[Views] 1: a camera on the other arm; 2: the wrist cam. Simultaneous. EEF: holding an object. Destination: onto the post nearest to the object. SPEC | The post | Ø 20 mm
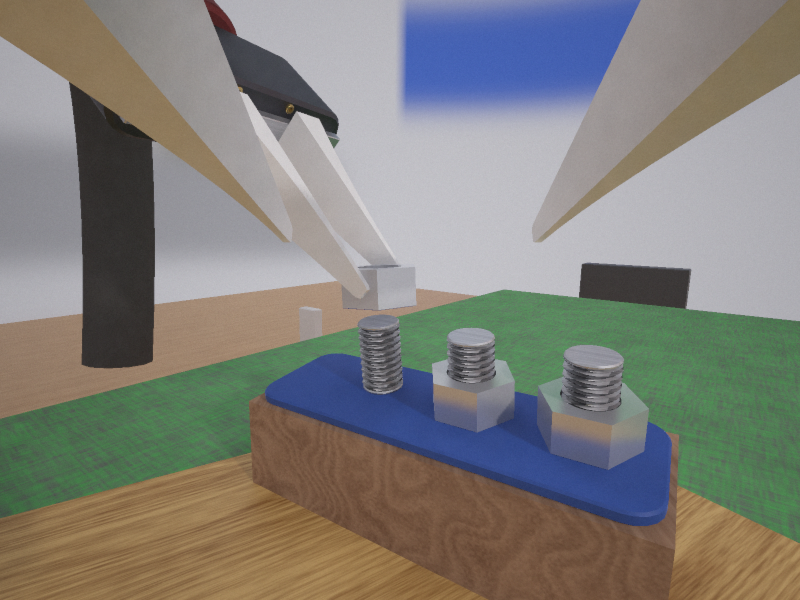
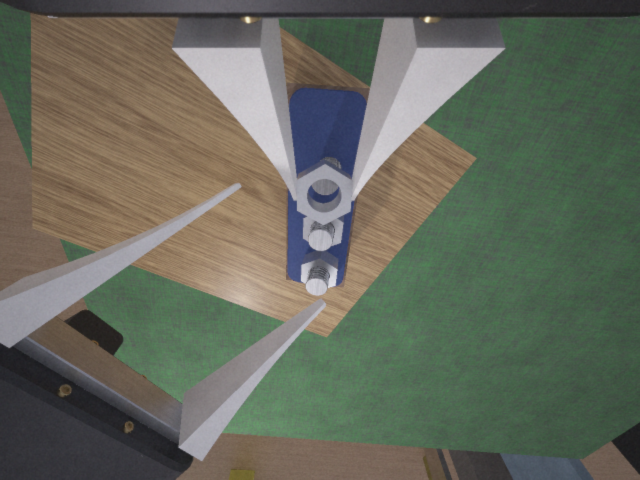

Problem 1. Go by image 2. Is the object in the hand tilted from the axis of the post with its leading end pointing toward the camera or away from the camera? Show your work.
Leading end at (323, 188)
10 mm back along its center line: (324, 192)
If it were straight, that would be at (321, 193)
The difference has a component of 1.4 px toward the camera
At about 1.55 px/mm, that's 1.4 / 1.55 = 0.9 mm
Its rear end leans asin(0.9 / 10) = 5° that way, so its leading end points away from the camera
Answer: away

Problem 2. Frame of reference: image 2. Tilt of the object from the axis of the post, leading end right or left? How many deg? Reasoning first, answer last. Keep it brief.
Leading end at (323, 188)
10 mm back along its center line: (324, 192)
If it were straight, that would be at (321, 193)
The difference has a component of 1.8 px right
At about 1.64 px/mm, that's 1.8 / 1.64 = 1.1 mm
Its rear end leans asin(1.1 / 10) = 6° that way, so its leading end points left
Answer: 6° left

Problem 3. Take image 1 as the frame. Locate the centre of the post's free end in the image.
(378, 320)

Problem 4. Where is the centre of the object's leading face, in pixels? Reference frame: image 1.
(380, 303)

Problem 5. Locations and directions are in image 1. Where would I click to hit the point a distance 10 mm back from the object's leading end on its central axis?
(379, 282)

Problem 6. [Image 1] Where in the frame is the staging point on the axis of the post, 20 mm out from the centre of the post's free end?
(375, 278)

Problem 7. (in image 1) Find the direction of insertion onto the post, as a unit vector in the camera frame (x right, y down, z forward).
[0.06, 0.96, 0.28]

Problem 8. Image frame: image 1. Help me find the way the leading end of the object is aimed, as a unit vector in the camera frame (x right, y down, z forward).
[0.04, 0.99, 0.14]

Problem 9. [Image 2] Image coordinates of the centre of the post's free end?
(324, 181)

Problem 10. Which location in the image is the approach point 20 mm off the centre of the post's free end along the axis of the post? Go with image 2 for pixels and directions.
(321, 191)

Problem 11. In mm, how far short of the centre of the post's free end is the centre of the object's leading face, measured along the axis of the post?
8.3 mm

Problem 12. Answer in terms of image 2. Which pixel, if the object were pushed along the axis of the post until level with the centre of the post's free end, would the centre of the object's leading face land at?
(324, 184)

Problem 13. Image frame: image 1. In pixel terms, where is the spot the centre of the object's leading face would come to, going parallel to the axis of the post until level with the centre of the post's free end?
(381, 321)
